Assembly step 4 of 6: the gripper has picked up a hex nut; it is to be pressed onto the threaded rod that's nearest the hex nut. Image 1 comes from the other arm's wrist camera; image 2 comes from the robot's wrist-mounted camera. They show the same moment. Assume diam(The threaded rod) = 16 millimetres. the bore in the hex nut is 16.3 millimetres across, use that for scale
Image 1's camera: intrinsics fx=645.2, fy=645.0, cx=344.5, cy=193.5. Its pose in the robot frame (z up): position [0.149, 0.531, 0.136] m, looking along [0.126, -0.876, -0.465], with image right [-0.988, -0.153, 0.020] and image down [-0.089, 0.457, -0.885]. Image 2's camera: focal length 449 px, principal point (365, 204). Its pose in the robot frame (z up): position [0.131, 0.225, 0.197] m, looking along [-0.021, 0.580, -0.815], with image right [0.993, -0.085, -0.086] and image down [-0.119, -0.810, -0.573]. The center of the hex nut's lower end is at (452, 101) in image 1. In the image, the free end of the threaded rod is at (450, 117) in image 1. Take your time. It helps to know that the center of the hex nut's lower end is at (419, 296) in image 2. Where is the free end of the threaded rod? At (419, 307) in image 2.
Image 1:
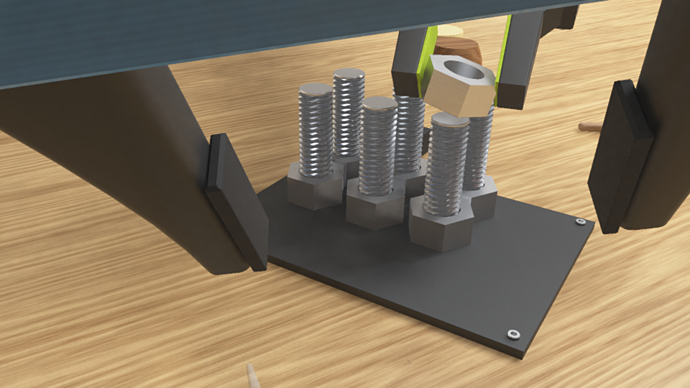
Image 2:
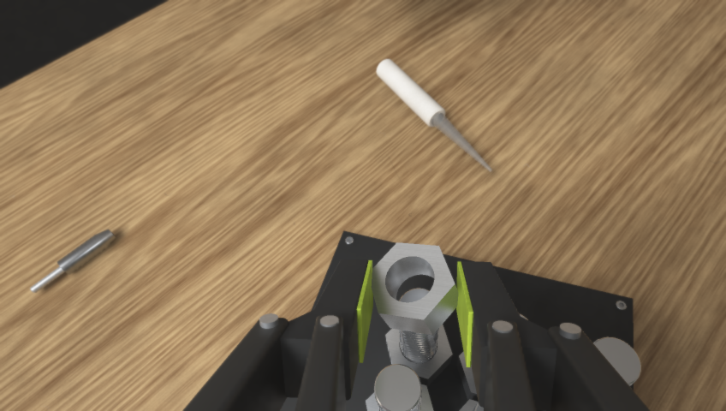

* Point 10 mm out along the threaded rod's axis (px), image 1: (453, 93)
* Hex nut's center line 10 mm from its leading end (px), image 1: (460, 78)
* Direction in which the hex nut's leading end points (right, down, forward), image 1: [-0.25, 0.82, 0.52]
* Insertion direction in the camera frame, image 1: [-0.02, 0.88, 0.47]
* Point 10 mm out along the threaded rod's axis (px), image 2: (419, 296)
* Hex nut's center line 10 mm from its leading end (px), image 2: (412, 283)
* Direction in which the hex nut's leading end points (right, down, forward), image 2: [0.32, 0.56, 0.76]
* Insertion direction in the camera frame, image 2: [0.09, 0.57, 0.81]
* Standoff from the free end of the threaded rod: 7.3 mm
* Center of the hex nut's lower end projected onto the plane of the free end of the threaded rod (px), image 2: (419, 304)
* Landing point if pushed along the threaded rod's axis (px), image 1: (450, 119)

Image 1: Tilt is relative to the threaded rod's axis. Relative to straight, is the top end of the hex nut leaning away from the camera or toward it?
It leans 2 degrees toward the camera.

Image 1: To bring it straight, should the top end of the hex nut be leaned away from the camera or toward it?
Lean it 2 degrees away from the camera.

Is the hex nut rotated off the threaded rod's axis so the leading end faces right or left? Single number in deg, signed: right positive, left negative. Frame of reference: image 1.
-14

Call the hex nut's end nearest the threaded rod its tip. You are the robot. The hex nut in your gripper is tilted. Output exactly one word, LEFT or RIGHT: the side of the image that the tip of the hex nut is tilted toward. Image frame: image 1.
LEFT

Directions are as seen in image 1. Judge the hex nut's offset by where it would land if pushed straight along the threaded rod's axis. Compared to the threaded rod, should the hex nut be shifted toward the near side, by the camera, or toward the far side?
Toward the far side, 1.3 mm.

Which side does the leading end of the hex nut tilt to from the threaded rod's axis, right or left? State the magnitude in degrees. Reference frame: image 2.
Right, 14°

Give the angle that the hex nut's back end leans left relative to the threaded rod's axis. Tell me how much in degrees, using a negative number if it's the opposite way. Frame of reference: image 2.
14
